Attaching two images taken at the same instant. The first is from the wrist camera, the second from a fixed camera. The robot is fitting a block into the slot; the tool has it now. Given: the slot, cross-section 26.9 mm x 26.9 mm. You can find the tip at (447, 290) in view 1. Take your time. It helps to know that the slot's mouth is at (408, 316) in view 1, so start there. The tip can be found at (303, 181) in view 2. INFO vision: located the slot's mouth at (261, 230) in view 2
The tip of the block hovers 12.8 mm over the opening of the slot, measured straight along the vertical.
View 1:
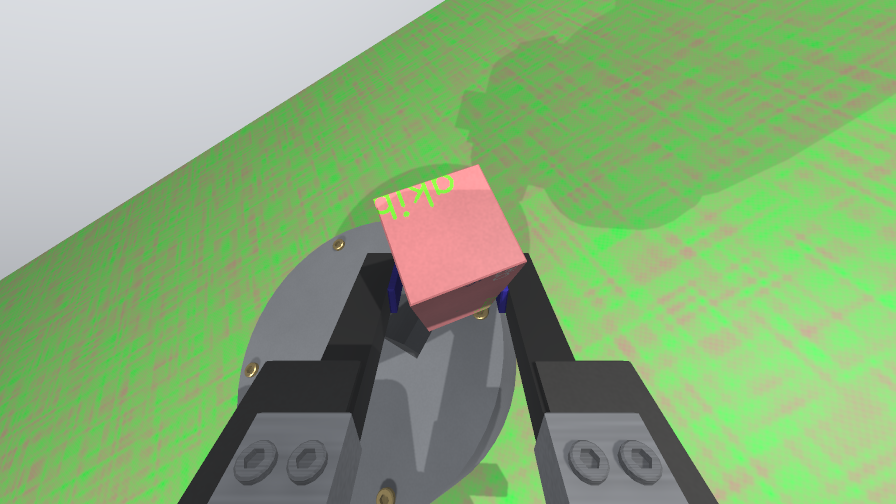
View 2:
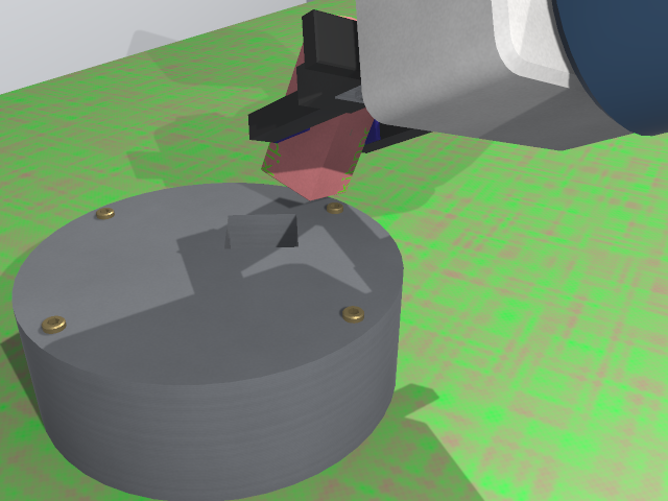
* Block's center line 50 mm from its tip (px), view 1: (447, 248)
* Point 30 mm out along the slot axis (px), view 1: (375, 294)
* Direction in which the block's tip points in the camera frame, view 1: [0.00, 0.33, 0.94]
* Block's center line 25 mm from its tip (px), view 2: (325, 123)
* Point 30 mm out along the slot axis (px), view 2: (258, 156)
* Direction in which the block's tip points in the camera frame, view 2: [-0.34, 0.84, 0.43]
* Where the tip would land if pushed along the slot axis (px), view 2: (304, 210)
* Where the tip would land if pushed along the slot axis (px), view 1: (456, 300)
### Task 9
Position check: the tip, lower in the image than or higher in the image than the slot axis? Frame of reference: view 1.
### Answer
Higher
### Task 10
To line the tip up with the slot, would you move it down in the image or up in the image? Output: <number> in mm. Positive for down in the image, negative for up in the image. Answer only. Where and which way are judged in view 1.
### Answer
5.5
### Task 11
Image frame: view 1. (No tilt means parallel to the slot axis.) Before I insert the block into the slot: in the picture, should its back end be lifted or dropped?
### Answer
Lifted
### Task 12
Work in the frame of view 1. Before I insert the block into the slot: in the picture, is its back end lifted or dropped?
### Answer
Dropped
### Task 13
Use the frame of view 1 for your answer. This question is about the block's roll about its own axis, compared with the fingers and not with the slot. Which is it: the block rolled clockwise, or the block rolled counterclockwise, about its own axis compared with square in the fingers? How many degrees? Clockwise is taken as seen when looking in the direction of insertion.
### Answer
Counterclockwise, 21.2°
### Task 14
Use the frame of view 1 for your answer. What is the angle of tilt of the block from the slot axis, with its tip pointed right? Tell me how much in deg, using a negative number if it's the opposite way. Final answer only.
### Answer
-17.2
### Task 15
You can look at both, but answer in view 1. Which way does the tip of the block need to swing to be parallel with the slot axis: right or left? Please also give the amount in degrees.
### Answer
Right, 17.2°
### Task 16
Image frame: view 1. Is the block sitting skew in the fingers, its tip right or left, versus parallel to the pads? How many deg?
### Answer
0.0°
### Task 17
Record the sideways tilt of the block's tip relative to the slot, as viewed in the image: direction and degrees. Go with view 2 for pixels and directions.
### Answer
Left, 19.4°
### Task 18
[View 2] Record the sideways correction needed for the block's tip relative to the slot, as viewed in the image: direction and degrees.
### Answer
Right, 19.4°
